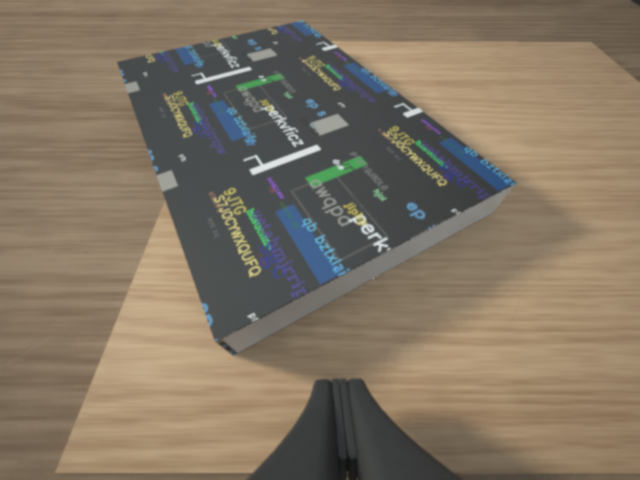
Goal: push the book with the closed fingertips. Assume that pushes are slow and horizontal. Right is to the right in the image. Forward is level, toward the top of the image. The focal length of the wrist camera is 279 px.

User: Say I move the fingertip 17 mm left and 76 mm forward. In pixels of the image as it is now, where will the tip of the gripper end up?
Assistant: (297, 209)

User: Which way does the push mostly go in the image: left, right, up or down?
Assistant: up

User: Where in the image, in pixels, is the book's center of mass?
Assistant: (280, 128)

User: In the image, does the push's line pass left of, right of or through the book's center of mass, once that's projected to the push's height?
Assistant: Through it

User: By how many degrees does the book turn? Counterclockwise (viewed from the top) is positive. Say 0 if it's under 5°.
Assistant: 0

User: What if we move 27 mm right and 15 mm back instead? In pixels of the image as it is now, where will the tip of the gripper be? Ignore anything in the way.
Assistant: (430, 443)
